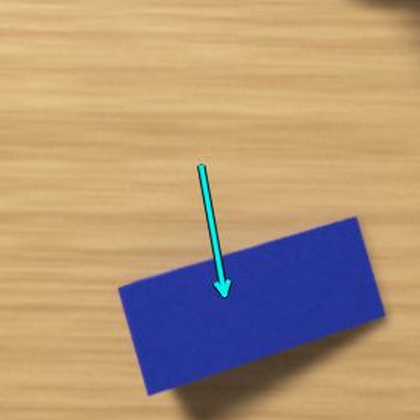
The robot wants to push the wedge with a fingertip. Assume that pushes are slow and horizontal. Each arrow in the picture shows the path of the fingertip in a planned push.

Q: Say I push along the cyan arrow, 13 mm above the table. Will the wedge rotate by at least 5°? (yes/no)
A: no
